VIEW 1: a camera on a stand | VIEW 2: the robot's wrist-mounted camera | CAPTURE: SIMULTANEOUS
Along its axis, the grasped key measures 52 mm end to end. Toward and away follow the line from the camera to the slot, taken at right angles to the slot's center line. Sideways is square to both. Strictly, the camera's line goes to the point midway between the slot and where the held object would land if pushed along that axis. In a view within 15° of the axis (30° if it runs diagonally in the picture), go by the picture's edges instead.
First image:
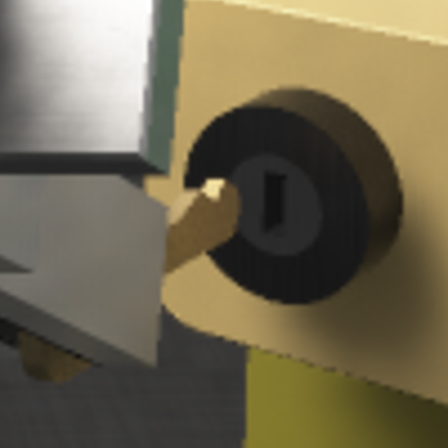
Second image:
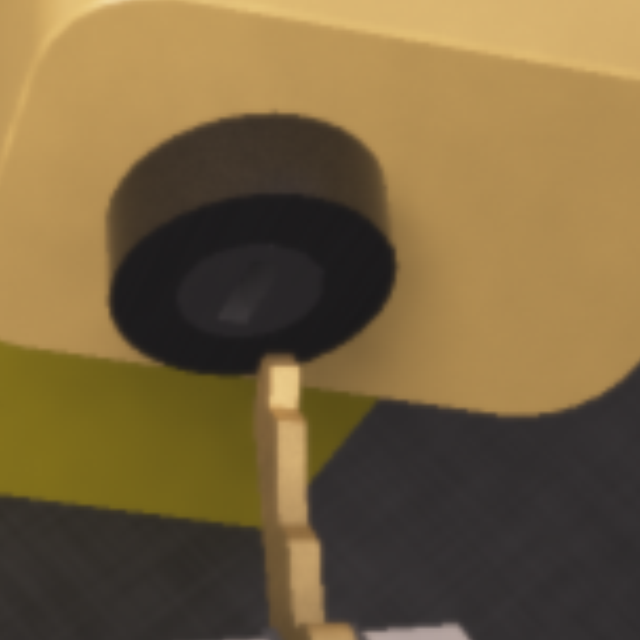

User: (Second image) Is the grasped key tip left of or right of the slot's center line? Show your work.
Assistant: Leading end at (275, 364), slot at (249, 292)
Gap along the axis ≈ 12.8 mm
Pushed straight in, it lands at (265, 263)
Its miss has a component of 19.0 px right
Scale that way ≈ 9.96 px/mm
Offset = 19.0 / 9.96 = 1.9 mm
=> Right

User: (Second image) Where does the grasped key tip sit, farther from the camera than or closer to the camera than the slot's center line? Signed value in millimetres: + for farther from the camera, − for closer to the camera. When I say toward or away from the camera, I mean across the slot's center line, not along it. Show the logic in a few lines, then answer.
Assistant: The second image: leading end at (275, 364), slot at (249, 292)
The first image: leading end at (230, 198), slot at (274, 205)
Let g be the gap along the axis, d the offset away from the second image's camera, and s the offset to the right in the second image
s ≈ 1.9 mm
In the second image it looks 7.3 mm out along the axis: 0.78 g + 0.62 d = 7.3
In the first image it looks -3.7 mm across the axis (down is positive): 0.97 d + 0.23 s = -3.7
Solving: g = 12.7 mm, d = -4.3 mm
=> -4.3

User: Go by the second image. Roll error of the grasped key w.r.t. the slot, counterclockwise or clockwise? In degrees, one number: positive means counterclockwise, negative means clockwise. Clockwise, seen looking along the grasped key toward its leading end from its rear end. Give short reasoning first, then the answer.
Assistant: Across its leading end, its midline runs from (261, 363) to (288, 364)
Matched to the slot, that would run from (262, 362) to (287, 366)
So it's rolled about 10° counterclockwise
=> 10
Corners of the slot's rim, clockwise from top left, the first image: (264, 170), (285, 175), (283, 239), (262, 234)
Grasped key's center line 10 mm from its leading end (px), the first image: (194, 218)
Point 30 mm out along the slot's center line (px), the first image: (168, 266)
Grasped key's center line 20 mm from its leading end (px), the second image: (290, 539)
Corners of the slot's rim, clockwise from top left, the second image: (252, 260), (283, 264), (246, 323), (216, 318)
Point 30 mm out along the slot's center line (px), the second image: (270, 538)
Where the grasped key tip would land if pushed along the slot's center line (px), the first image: (274, 174)

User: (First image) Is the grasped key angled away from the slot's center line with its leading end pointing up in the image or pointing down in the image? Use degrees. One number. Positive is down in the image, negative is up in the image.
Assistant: 0
